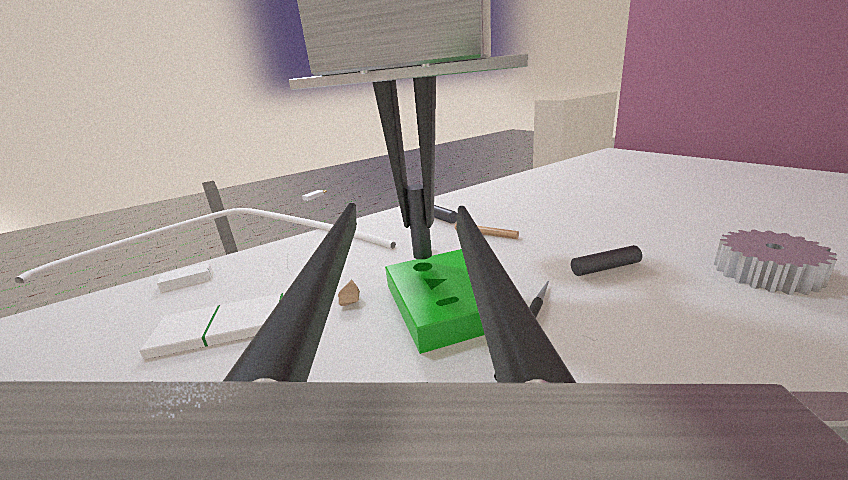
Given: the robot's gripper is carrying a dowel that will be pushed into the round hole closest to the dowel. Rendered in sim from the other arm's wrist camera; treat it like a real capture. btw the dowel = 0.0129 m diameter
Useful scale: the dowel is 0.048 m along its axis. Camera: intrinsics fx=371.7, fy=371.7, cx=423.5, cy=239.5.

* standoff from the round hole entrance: 8.3 mm
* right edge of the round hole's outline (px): [432, 265]

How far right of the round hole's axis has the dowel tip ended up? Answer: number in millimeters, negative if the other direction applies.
0.8
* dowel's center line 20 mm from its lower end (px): [419, 228]

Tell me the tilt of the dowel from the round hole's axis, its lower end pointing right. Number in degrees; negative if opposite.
0
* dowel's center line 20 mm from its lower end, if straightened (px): [419, 228]
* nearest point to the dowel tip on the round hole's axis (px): [421, 256]
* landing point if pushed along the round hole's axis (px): [423, 266]
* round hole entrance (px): [422, 266]
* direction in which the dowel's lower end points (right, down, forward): [0.09, 0.91, 0.40]
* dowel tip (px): [422, 255]
